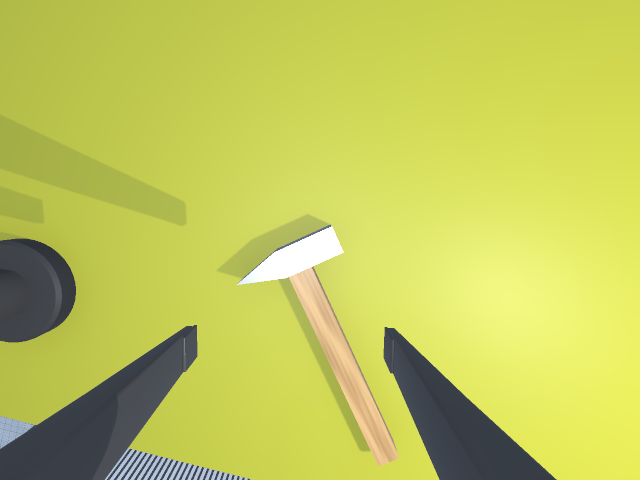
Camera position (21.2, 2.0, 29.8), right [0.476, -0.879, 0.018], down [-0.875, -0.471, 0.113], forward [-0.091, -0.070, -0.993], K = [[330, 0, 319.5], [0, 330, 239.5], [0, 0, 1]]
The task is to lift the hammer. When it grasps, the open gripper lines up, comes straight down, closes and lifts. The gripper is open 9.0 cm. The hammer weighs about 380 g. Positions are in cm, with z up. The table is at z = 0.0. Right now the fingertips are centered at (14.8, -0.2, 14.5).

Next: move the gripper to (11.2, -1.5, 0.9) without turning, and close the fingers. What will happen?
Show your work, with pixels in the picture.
Open fingertips: (245, 317) and (344, 318)
Their height above the table: 0.9 cm
Way in: clear.
The fingers overlap it by 0.9 cm from their tips.
Width at the pads: 2.2 cm
Once gripped, the pads press on it head-on.
Weight: about 380 g
Center of mass: (303, 269), 4.9 cm horizontally from the middle of where it's gripped
The pads can hold that.
Answer: It's held firmly, and lifts cleanly.

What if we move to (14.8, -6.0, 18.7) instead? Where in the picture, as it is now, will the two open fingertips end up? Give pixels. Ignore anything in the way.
(300, 458) and (542, 459)

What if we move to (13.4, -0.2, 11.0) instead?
(207, 336) and (359, 337)

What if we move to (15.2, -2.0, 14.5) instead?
(234, 351) and (419, 353)

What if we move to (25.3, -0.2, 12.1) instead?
(301, 152) and (471, 156)

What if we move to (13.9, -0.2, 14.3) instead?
(190, 355) and (373, 356)

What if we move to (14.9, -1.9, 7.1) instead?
(256, 306) and (383, 308)

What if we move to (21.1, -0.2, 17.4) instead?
(244, 231) and (480, 234)

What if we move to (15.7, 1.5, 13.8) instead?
(179, 303) and (359, 305)
